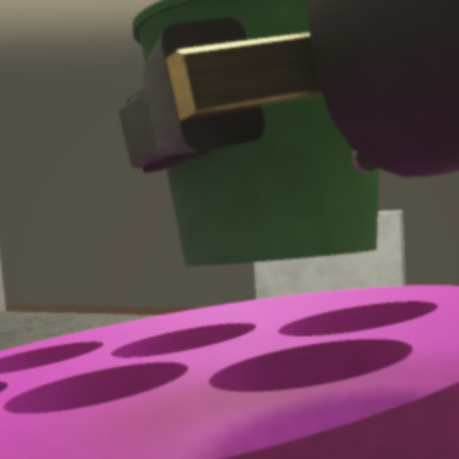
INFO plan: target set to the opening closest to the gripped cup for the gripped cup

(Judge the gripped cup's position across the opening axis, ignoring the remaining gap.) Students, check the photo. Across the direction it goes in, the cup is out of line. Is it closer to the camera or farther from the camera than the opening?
Closer

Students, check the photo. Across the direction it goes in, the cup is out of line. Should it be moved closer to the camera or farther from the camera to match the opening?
Farther

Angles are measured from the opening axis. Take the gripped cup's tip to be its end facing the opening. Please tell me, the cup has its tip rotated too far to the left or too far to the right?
Too far to the left.

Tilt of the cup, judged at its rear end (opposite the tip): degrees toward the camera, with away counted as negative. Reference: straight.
-2°

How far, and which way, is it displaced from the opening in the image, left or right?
2.7 mm left

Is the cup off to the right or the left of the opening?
It's off to the left.

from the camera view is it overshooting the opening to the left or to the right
to the left
